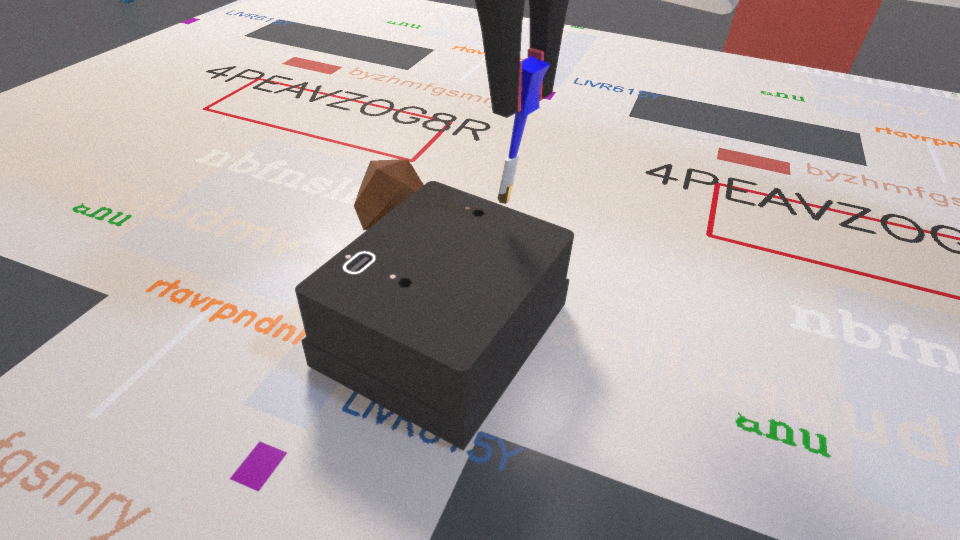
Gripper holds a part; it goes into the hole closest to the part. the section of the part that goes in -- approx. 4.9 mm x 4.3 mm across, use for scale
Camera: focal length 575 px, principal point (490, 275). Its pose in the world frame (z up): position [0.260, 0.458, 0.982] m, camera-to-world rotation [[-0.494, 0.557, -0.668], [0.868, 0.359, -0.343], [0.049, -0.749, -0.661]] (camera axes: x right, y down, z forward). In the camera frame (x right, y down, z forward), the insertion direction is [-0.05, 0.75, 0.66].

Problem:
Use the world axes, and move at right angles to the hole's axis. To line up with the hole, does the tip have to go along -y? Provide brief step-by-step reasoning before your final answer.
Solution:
Move right ≈ -10.0 mm, along [-0.47, 0.88, 0.00]
Move to the far side ≈ 5.5 mm, along [-0.88, -0.47, 0.00]
y: -10.0 × 0.88 + 5.5 × -0.47 = -11.4 mm
So: Yes
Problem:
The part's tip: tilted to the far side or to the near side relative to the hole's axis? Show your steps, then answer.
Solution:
Tip at (503, 200)
50 mm back along its center line: (528, 84)
If it were straight, that would be at (512, 78)
The difference has a component of 3.6 px to the near side
At about 1.19 px/mm, that's 3.6 / 1.19 = 3.0 mm
Its rear end leans asin(3.0 / 50) = 3° that way, so its tip points to the far side
So: Far side
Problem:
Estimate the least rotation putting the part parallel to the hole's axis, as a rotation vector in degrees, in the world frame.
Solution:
[7, 0, 0]
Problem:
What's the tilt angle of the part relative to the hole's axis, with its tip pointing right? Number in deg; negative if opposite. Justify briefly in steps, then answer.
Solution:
Tip at (503, 200)
50 mm back along its center line: (528, 84)
If it were straight, that would be at (512, 78)
The difference has a component of 15.7 px right
At about 2.93 px/mm, that's 15.7 / 2.93 = 5.4 mm
Its rear end leans asin(5.4 / 50) = 6° that way, so its tip points left
So: -6
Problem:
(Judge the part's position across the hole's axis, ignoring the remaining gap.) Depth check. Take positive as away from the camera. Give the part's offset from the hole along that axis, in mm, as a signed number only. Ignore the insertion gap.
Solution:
-5.5
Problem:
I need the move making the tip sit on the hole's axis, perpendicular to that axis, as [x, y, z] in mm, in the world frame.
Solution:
[-0.3, -11.4, 0.0]
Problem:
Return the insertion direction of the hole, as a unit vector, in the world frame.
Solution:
[0.00, 0.00, -1.00]
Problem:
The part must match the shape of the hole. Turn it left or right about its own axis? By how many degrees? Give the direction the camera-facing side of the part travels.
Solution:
Unclear from this view: probably between 19 degrees left and 16 degrees right. I'd look again from closer, or from another side.
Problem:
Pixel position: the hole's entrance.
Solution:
(478, 212)
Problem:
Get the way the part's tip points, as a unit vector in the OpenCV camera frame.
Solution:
[-0.15, 0.70, 0.70]
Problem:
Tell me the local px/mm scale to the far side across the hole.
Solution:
1.4
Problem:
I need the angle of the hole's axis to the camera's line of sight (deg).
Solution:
55
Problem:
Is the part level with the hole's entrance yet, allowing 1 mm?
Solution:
No
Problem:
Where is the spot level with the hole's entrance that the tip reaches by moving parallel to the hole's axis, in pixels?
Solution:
(501, 222)
